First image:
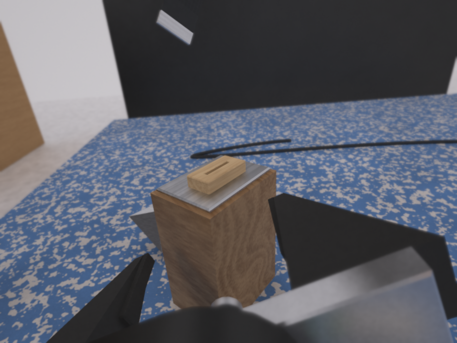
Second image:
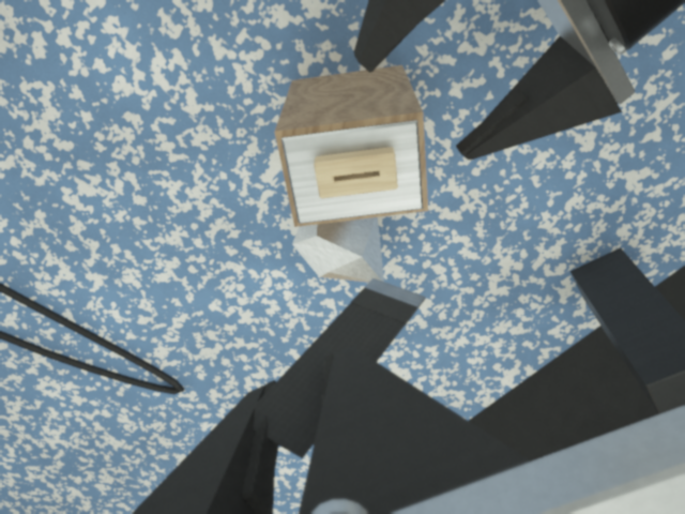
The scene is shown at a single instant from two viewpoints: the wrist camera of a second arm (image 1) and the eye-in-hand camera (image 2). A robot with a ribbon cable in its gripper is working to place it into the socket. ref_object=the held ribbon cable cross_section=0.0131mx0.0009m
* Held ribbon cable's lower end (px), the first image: (173, 34)
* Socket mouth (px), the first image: (217, 167)
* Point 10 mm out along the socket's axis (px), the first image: (215, 144)
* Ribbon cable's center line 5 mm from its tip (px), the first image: (178, 19)
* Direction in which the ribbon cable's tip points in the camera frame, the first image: [-0.29, 0.96, 0.00]
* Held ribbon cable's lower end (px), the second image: (398, 288)
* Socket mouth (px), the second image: (356, 176)
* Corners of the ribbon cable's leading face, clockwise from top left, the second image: (373, 277), (425, 296), (425, 299), (373, 280)
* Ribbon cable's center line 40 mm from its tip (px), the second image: (292, 412)
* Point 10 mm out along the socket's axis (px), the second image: (357, 190)
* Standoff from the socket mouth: 50 mm
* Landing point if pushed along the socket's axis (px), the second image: (384, 194)
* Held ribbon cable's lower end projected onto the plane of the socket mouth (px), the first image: (191, 170)

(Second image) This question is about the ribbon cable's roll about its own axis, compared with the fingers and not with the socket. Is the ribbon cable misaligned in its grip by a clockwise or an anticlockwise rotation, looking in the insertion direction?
Clockwise

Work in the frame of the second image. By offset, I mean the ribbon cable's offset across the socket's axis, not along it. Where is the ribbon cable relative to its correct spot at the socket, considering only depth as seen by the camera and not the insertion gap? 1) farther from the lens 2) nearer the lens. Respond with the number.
1

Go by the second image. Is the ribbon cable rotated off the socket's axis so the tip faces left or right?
Right

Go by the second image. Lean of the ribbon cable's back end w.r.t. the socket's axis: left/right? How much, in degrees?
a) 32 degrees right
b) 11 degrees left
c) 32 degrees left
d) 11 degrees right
c

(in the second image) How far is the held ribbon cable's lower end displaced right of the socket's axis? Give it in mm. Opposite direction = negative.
8

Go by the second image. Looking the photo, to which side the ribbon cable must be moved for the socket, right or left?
Left

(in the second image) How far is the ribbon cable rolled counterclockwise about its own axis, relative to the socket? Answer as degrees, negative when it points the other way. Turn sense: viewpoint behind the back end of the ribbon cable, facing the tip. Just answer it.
-8
